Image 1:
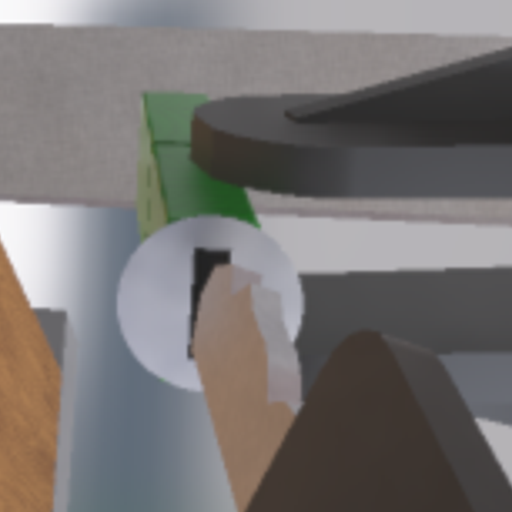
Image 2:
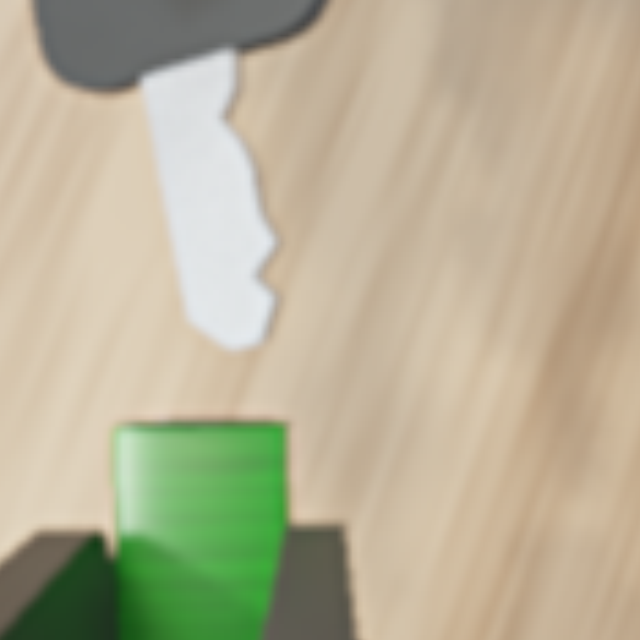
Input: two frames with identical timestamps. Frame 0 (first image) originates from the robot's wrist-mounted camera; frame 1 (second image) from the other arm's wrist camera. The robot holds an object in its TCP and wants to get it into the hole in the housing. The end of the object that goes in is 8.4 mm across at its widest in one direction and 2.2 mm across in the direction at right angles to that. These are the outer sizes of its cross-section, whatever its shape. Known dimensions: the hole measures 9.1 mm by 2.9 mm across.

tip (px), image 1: [222, 285]
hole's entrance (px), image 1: [209, 304]
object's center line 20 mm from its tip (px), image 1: [278, 449]
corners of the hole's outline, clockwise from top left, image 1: [193, 247], [231, 249], [225, 360], [187, 358]
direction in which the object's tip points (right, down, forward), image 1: [-0.01, -0.34, 0.94]
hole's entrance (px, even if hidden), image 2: [203, 426]
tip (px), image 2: [249, 344]
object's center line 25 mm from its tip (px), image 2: [189, 45]
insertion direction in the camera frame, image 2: [0.02, 1.00, -0.02]
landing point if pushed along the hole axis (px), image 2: [251, 425]
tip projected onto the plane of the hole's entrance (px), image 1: [214, 257]
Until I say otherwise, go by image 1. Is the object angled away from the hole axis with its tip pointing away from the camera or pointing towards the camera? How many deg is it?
towards, 11°
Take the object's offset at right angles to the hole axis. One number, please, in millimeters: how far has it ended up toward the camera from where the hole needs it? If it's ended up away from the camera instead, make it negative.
+3.6 mm
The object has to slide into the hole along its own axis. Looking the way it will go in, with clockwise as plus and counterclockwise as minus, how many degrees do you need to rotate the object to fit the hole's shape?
-20°
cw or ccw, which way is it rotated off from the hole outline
cw
